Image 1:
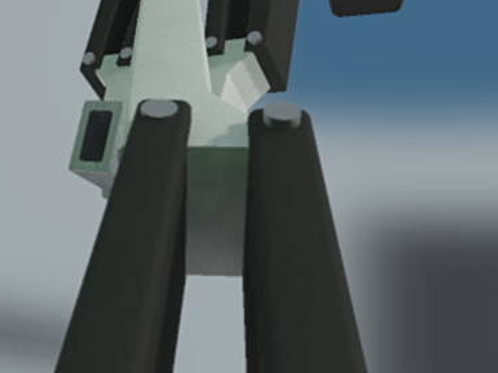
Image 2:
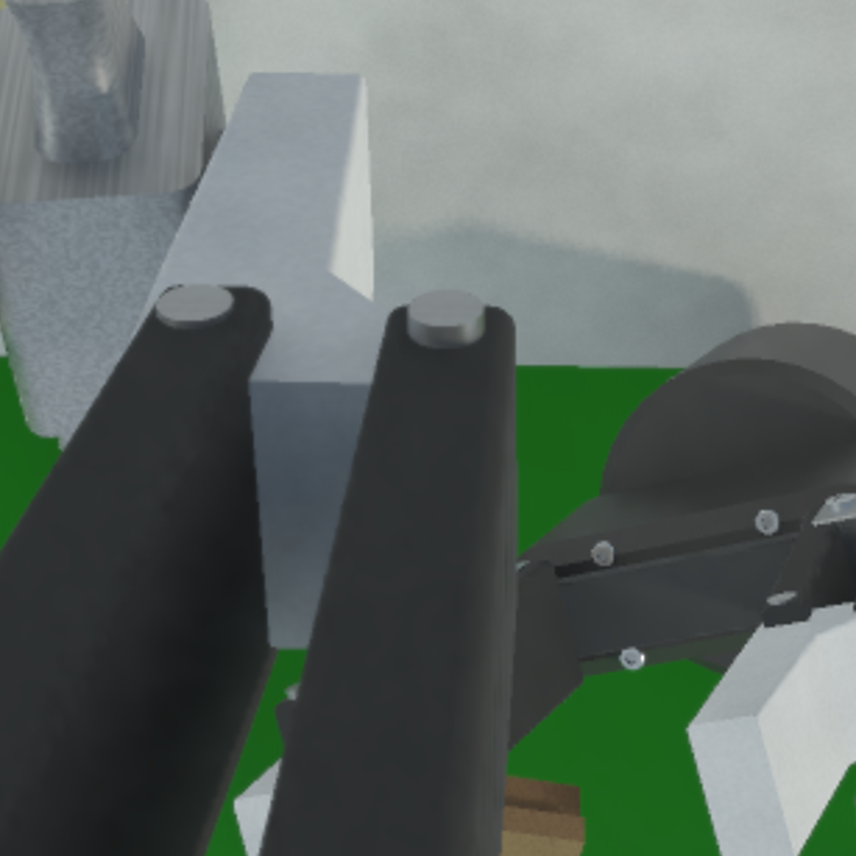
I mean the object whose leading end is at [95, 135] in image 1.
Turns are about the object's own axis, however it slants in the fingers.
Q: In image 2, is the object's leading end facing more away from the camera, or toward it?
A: away
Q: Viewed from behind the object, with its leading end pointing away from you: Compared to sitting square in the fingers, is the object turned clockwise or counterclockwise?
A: counterclockwise
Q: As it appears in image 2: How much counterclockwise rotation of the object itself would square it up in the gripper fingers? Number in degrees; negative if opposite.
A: -8
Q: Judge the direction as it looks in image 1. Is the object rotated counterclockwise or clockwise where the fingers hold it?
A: clockwise
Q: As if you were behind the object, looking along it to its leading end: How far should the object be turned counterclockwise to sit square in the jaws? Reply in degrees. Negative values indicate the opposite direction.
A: -8
